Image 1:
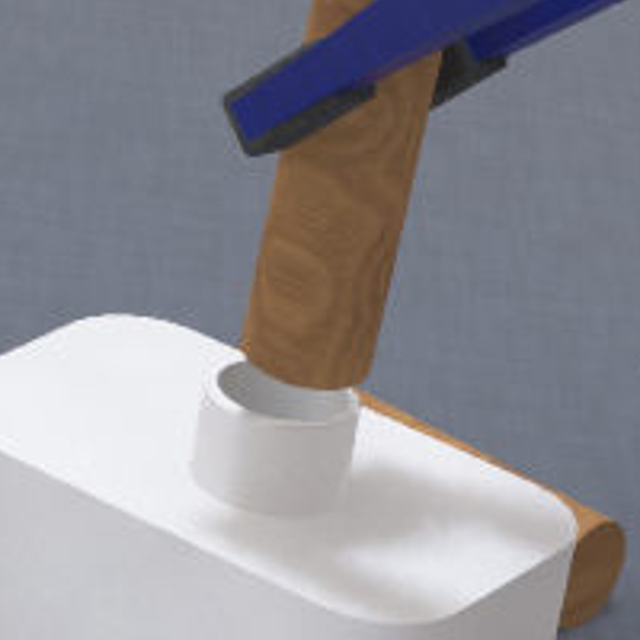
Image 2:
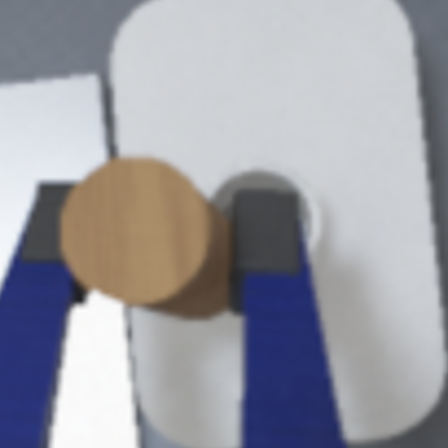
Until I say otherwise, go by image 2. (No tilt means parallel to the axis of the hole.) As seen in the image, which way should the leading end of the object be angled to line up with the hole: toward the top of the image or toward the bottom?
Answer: bottom
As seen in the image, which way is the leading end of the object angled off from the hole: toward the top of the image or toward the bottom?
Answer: top
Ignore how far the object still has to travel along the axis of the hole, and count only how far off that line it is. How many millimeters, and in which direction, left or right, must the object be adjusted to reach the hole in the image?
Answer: 7.9 mm, right
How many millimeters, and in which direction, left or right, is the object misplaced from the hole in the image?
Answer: 7.9 mm, left
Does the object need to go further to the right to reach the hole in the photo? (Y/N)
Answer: Y
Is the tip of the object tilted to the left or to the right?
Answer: The tip is tilted to the right.
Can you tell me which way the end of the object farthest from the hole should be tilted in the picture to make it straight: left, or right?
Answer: Right
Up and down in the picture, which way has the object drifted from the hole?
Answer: Down
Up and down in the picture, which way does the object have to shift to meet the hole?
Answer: Up
